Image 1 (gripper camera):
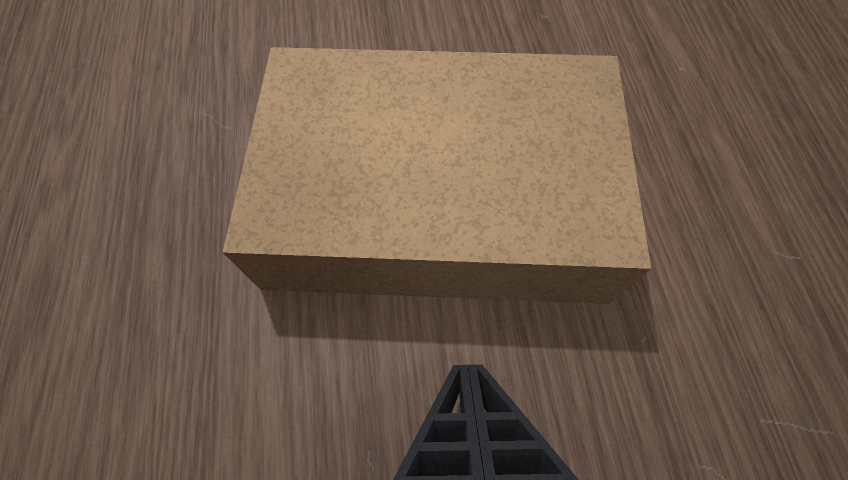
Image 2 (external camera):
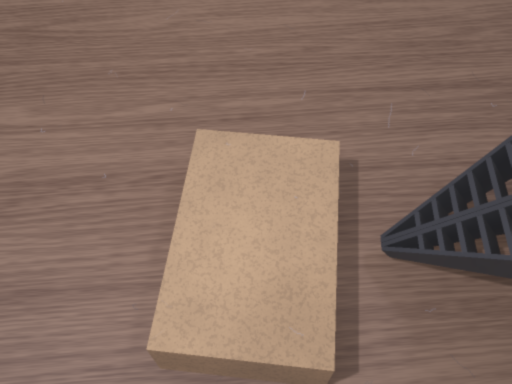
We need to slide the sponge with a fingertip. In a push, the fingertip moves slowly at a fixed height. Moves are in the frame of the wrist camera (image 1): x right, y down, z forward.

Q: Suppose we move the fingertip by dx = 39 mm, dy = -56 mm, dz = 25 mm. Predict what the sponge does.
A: It slides, and turns counterclockwise by about 30° (seen from above).

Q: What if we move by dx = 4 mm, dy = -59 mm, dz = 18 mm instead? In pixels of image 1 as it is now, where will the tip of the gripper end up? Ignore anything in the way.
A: [474, 160]

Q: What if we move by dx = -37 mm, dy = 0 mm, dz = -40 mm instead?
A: [276, 442]

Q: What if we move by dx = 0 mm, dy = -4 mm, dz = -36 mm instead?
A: [485, 412]
